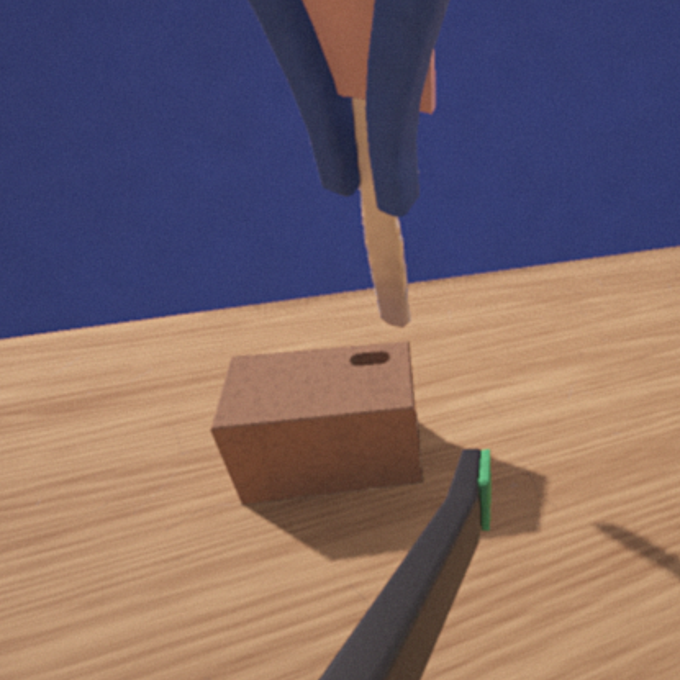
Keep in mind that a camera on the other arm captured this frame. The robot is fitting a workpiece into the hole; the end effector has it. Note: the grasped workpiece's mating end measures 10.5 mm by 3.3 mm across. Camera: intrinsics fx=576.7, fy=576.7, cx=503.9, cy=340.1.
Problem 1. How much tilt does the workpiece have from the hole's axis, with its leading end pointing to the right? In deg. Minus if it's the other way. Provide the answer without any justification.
1.8
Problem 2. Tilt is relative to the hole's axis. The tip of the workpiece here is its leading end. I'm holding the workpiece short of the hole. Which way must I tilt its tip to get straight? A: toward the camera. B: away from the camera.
A
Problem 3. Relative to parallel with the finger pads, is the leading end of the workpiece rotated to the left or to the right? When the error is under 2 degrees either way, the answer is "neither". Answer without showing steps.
neither
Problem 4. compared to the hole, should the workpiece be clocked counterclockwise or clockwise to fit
counterclockwise
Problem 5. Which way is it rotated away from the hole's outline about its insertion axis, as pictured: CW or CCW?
CW
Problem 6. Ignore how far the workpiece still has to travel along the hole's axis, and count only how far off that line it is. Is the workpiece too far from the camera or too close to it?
Too close to the camera, by 6 mm.
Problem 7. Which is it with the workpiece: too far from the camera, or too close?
Too close to the camera, 6 mm.
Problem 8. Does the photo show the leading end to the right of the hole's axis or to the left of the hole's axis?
Right
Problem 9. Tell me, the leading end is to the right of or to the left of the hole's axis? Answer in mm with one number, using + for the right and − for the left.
10
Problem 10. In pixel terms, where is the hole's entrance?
x=370, y=358
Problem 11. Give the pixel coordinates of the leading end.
x=396, y=324
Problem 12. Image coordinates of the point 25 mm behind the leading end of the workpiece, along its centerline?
x=389, y=280
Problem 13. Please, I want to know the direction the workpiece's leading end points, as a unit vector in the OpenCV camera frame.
[-0.08, 0.50, 0.86]
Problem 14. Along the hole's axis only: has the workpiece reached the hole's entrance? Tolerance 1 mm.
No
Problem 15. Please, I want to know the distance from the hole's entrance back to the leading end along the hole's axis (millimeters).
18
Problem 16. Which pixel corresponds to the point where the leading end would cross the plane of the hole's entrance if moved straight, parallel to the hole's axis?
x=400, y=364
